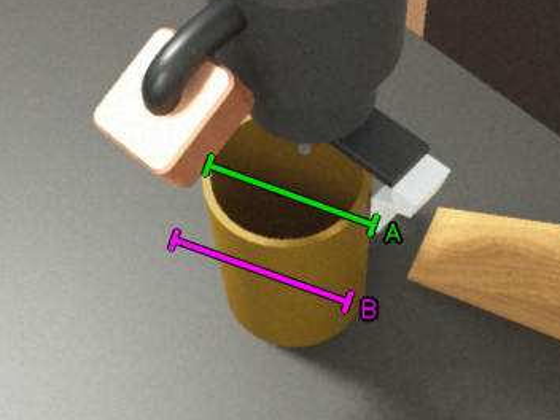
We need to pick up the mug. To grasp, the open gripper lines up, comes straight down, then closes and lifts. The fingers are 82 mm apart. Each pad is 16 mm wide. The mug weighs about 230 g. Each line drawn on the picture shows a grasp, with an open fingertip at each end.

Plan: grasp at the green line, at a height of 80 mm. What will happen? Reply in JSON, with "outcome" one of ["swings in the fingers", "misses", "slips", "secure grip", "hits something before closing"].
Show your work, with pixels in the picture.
Open fingertips: (208, 165) and (373, 225)
Way in: clear.
The fingers overlap it by 24 mm from their tips.
Width at the pads: 72 mm
Once gripped, the pads press on it head-on.
Weight: about 230 g
Center of mass: (297, 227), 3 mm horizontally from the middle of where it's gripped
The pads can hold that.
Answer: {"outcome": "secure grip"}
